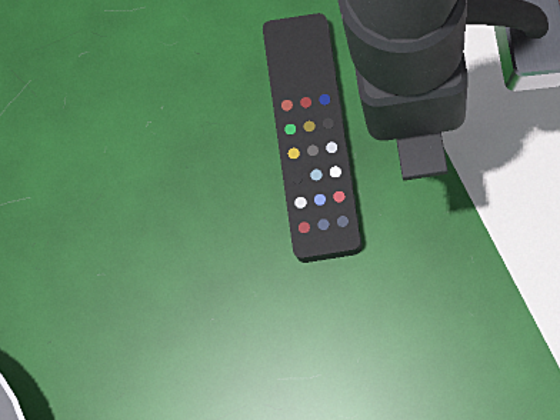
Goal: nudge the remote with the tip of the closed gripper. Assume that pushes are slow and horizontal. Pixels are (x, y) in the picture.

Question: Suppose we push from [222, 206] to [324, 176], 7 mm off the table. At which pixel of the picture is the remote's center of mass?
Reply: [311, 136]

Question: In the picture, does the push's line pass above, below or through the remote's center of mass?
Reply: Below it

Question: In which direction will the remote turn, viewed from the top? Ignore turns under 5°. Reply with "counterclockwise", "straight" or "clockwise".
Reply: counterclockwise
